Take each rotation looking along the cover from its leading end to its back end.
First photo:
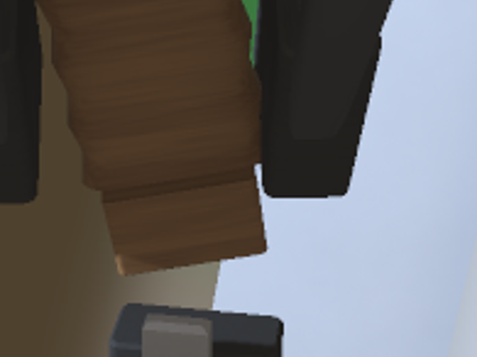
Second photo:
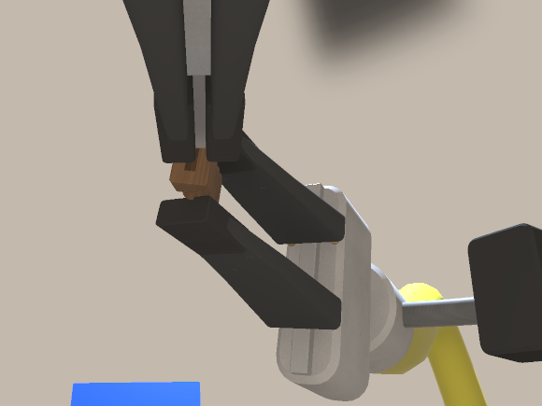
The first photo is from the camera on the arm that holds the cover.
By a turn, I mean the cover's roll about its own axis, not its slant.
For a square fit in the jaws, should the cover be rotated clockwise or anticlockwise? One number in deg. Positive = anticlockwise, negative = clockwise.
1
